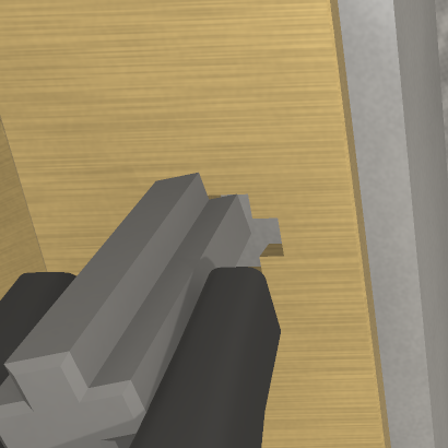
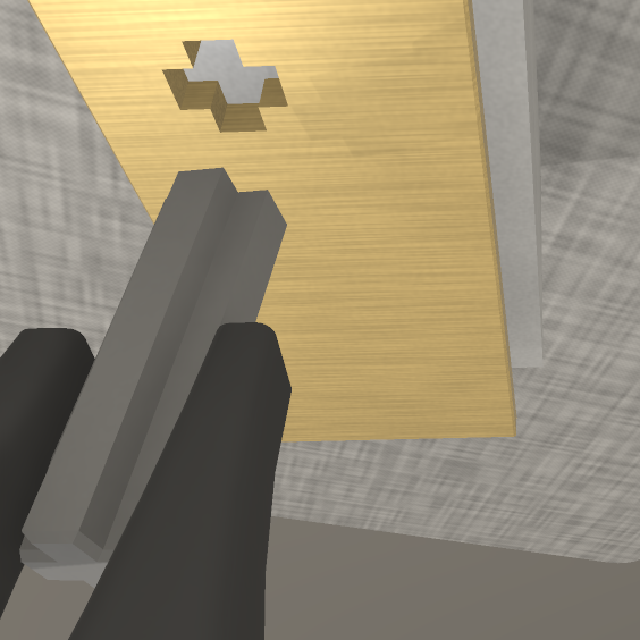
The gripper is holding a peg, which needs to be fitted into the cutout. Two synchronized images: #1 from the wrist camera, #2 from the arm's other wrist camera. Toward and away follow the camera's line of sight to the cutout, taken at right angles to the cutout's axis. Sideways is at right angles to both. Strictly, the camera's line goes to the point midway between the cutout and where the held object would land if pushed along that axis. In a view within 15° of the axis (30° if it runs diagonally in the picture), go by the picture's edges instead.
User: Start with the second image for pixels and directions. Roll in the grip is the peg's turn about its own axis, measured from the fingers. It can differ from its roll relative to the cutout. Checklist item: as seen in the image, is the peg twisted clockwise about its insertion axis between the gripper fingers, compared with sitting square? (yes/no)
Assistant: No
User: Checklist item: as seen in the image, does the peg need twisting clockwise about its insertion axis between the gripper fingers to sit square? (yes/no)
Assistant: Yes
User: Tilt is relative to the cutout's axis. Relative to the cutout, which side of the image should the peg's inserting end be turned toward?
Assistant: Left
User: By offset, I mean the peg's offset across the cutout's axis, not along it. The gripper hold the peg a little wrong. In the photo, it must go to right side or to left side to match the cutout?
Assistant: Left side
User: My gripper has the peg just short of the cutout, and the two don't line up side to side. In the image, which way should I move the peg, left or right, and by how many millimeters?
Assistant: Left, 3 mm
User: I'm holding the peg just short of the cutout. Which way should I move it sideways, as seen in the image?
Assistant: Left.
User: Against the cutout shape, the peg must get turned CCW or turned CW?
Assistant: CW
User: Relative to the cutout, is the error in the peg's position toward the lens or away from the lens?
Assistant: Away from the lens
